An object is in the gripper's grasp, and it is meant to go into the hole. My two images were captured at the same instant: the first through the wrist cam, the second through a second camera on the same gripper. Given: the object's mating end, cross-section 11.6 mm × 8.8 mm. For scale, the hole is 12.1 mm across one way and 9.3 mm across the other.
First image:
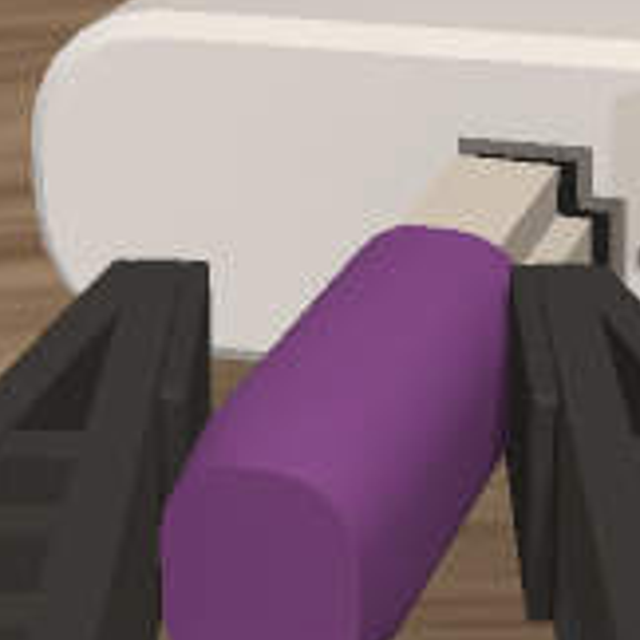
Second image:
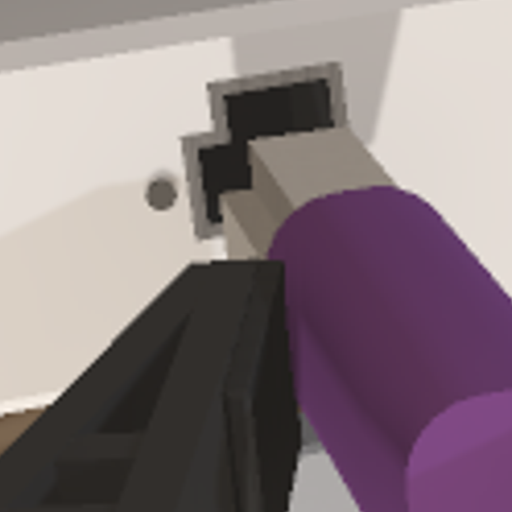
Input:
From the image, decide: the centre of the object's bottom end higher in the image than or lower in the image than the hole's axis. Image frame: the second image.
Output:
lower
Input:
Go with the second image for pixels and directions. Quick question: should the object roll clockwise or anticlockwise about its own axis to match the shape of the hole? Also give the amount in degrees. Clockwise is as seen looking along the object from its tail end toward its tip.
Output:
anticlockwise, 2°
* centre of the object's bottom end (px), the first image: (507, 244)
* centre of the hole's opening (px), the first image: (526, 243)
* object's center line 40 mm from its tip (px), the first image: (297, 534)
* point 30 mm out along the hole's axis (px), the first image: (389, 436)
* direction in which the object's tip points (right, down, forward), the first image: [0.33, -0.21, 0.92]
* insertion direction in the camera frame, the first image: [0.33, -0.21, 0.92]
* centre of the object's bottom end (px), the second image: (305, 216)
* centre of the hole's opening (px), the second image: (287, 171)
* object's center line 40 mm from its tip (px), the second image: (475, 458)
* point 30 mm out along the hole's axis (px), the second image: (400, 329)
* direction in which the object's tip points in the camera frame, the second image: [-0.35, -0.36, 0.86]
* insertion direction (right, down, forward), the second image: [-0.35, -0.36, 0.86]
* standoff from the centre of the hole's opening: 4.7 mm
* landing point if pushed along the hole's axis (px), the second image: (290, 194)
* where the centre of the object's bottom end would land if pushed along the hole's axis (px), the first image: (525, 220)
